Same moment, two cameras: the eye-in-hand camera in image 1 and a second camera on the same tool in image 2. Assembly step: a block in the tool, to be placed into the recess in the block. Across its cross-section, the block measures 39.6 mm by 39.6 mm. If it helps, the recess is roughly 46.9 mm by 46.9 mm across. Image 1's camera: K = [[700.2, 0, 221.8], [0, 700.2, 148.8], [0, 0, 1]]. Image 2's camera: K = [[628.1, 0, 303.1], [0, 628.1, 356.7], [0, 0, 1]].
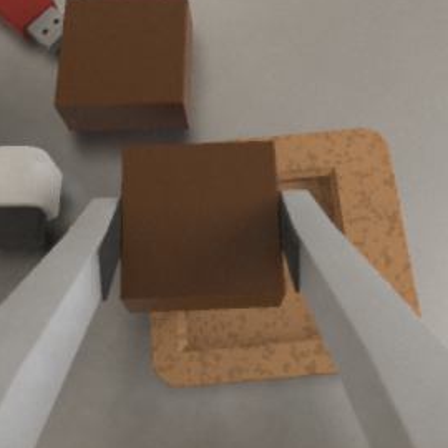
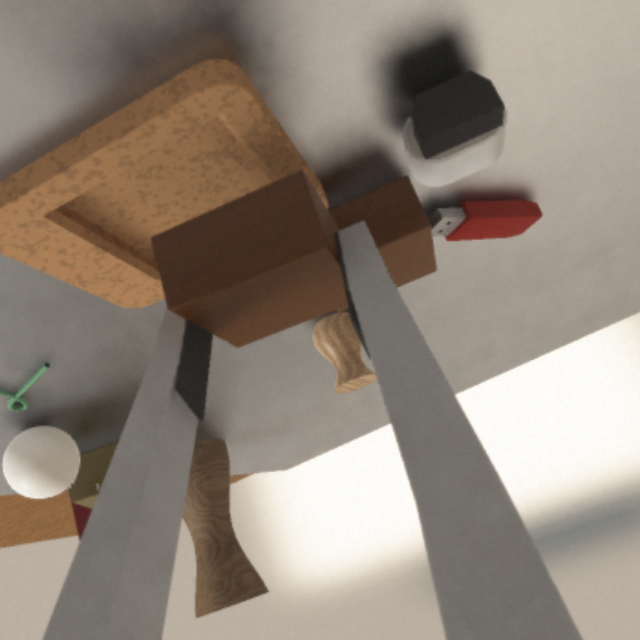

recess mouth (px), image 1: (260, 255)
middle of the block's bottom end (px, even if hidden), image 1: (202, 237)
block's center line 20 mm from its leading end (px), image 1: (200, 215)
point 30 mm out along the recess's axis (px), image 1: (260, 226)
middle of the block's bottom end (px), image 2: (255, 236)
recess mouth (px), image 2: (184, 211)
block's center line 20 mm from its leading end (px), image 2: (275, 304)
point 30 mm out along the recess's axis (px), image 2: (215, 308)
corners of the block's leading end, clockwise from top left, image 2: (153, 236), (300, 169), (342, 235), (221, 286)
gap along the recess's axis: 14.8 mm
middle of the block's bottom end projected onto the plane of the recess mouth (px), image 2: (239, 189)
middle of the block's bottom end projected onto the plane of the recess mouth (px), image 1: (206, 250)
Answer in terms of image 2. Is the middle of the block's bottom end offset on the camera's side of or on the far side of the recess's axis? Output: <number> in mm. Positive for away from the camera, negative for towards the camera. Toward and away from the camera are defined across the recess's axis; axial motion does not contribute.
-2.1
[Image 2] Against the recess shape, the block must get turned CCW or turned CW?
CCW
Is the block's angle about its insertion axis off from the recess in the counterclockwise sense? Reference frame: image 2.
No.
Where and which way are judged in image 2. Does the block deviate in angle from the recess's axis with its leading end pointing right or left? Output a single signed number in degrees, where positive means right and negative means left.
3
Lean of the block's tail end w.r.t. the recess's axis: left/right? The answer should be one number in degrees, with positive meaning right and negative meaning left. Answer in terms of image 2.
-3
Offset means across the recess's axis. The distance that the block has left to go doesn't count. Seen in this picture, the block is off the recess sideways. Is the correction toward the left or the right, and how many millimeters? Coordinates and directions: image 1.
Toward the right, 15.7 mm
